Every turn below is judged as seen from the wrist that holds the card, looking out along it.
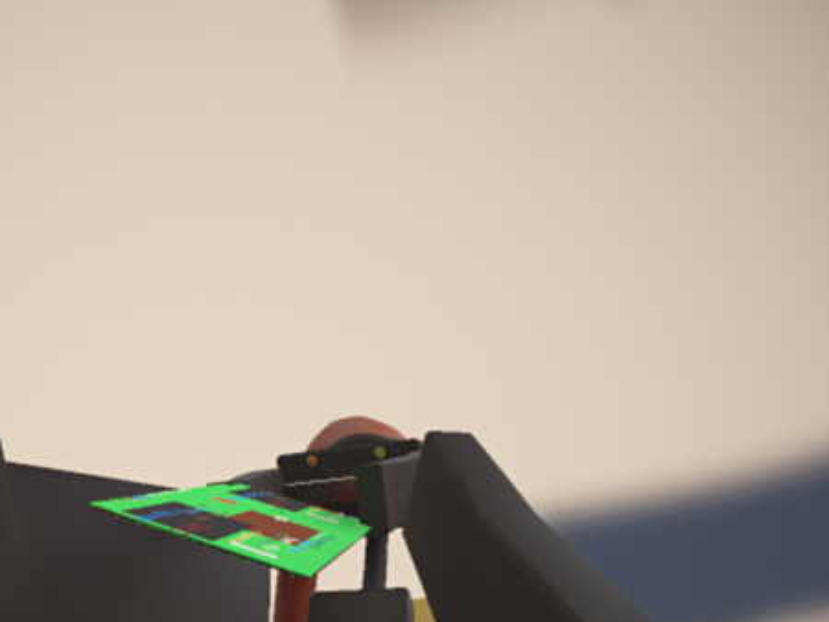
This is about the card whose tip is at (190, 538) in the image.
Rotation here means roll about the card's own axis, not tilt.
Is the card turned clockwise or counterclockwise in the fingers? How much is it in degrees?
counterclockwise, 21°
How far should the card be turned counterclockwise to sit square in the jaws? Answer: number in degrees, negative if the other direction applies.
-21
